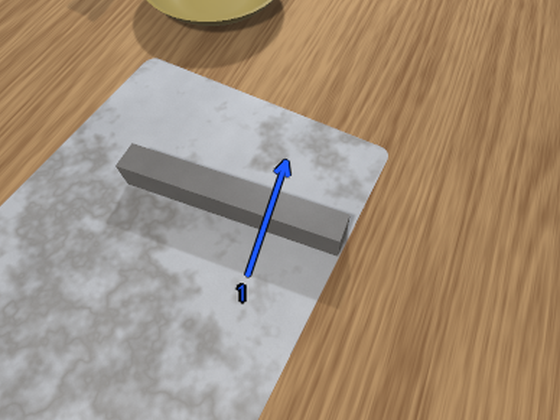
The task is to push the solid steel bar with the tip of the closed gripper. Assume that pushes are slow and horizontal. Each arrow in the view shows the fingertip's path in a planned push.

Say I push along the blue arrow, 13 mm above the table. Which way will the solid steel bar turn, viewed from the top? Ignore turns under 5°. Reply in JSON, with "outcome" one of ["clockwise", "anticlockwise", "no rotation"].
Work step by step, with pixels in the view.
The push goes from [247, 274] to [285, 162].
In the view, it goes mostly up.
The center of mass is at [232, 198].
The push's line passes right of the center of mass.
Pushing up, right of the center of mass, turns it counterclockwise.
Answer: {"outcome": "anticlockwise"}
